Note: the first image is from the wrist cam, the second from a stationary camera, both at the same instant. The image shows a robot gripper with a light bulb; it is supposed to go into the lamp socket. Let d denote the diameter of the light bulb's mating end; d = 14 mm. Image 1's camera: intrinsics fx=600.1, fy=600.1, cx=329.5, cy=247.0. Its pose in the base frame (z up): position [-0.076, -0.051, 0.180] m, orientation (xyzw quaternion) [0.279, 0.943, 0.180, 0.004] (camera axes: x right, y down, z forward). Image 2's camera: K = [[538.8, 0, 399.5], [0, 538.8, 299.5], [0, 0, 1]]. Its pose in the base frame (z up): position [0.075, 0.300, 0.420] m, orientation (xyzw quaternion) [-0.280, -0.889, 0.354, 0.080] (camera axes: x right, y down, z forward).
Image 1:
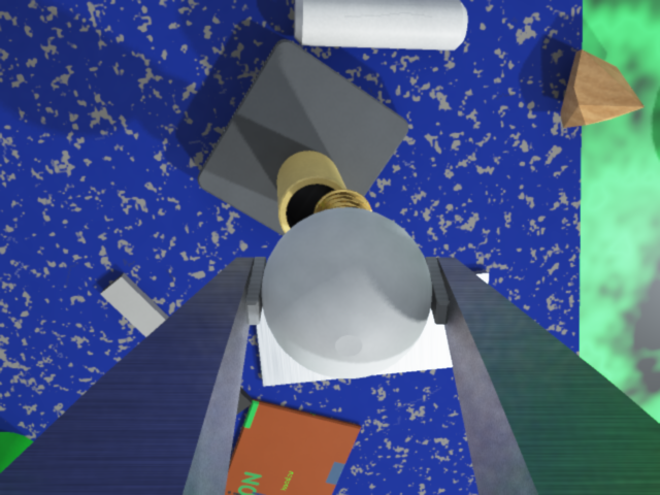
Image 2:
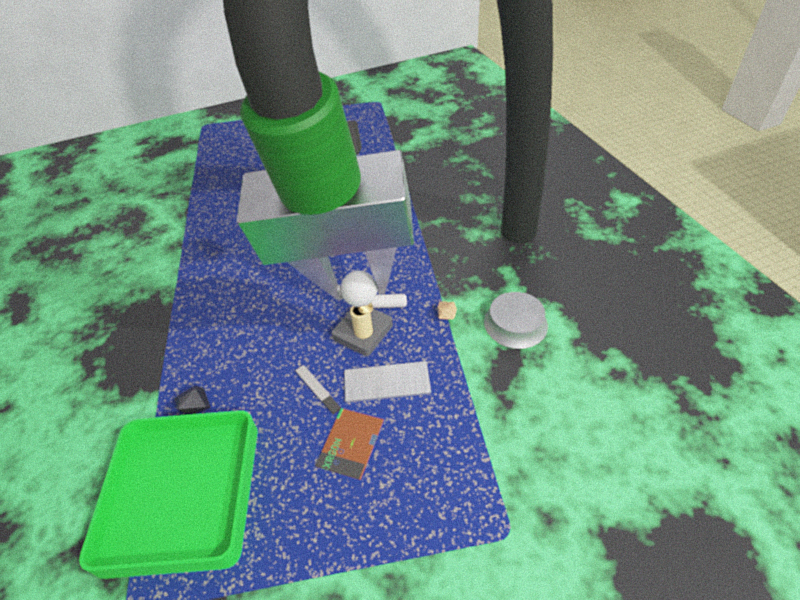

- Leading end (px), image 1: (343, 214)
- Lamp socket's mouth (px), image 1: (316, 213)
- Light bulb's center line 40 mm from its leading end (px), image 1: (347, 316)
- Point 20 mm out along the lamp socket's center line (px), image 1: (323, 241)
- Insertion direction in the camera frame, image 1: [-0.09, -0.34, 0.93]
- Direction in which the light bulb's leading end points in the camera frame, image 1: [0.00, -0.50, 0.87]
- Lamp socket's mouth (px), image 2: (359, 310)
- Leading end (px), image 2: (366, 307)
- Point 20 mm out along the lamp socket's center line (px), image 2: (357, 295)
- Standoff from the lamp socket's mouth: 2.5 mm
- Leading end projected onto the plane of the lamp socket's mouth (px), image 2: (366, 309)
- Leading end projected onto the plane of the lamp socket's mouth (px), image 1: (342, 211)
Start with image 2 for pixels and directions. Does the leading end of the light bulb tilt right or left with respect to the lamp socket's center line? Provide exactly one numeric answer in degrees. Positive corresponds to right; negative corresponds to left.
7
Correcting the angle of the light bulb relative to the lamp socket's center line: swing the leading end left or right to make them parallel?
Left
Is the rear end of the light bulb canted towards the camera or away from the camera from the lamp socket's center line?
Towards
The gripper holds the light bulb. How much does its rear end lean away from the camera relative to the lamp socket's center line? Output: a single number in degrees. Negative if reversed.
-9
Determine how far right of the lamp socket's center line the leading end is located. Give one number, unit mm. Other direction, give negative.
6.1
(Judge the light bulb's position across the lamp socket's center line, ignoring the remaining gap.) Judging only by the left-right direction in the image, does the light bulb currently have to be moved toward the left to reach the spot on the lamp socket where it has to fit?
Yes
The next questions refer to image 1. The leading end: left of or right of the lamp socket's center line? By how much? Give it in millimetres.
Right, 6.0 mm
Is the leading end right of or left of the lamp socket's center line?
Right
